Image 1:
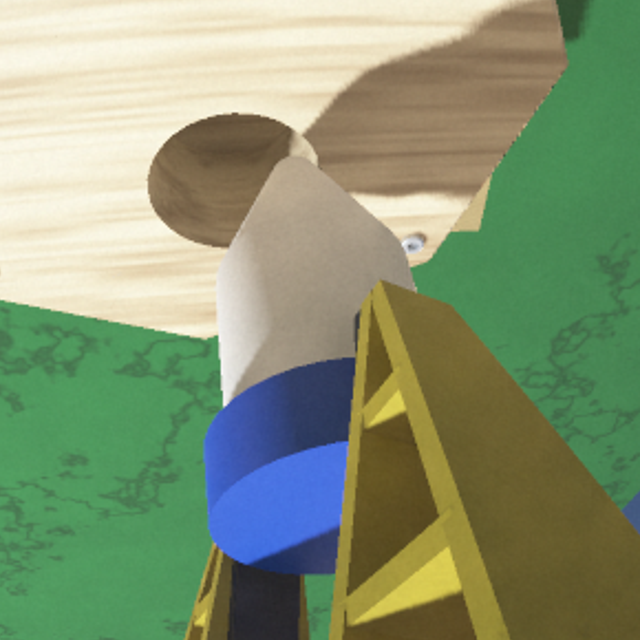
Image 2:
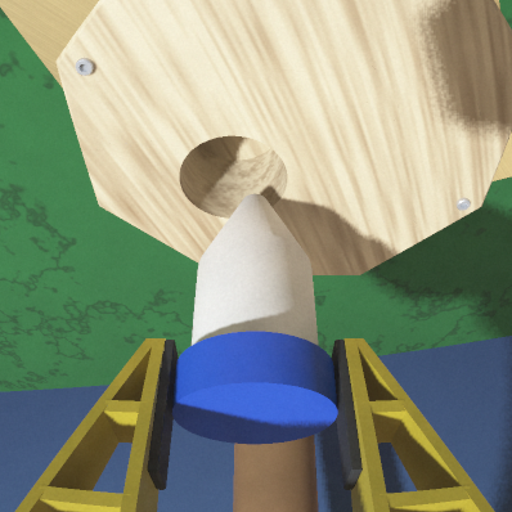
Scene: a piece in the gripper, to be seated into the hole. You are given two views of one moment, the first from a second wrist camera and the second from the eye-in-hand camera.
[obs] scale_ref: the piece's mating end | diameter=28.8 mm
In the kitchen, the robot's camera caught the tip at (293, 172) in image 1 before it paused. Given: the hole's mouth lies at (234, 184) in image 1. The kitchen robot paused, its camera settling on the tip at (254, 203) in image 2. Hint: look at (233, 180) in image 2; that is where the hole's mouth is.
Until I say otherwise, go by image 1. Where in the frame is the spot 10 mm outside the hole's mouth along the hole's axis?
(237, 223)

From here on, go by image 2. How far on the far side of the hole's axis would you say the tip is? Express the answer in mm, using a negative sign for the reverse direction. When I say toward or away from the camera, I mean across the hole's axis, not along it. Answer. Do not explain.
+8.4

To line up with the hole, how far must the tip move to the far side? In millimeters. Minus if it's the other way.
-8.4

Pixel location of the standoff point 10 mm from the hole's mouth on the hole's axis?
(232, 204)

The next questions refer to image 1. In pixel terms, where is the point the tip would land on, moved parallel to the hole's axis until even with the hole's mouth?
(293, 171)

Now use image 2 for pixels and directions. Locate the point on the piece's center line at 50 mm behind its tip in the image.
(254, 356)

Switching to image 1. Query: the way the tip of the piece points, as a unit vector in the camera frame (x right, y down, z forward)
[-0.13, -0.75, 0.65]

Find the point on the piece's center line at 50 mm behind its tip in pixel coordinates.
(335, 414)

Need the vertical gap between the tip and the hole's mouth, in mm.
0.2 mm

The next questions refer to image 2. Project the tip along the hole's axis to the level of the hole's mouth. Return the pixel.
(254, 202)

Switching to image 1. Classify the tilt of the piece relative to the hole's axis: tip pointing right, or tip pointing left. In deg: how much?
0.0°

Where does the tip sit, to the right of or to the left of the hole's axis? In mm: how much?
Right, 10.4 mm

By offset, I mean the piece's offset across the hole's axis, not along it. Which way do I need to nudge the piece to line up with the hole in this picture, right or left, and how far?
Left, 10.4 mm
